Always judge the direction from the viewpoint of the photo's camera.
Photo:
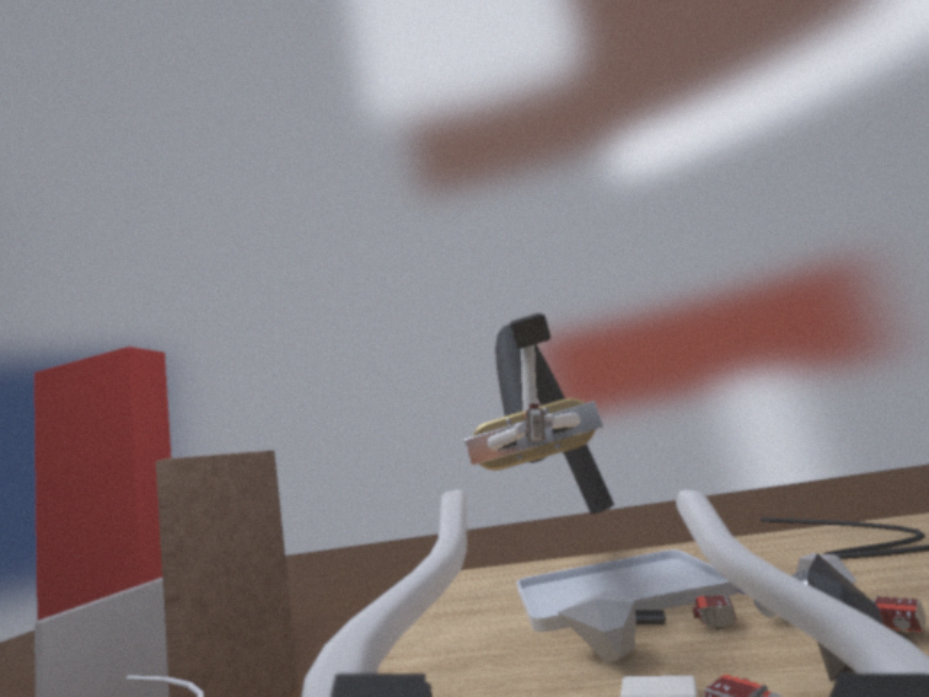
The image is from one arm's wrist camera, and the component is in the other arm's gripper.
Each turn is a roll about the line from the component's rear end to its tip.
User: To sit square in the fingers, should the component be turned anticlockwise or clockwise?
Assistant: Anticlockwise
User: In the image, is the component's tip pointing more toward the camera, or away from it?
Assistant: Toward
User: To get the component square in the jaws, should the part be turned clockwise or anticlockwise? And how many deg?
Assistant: 15° anticlockwise
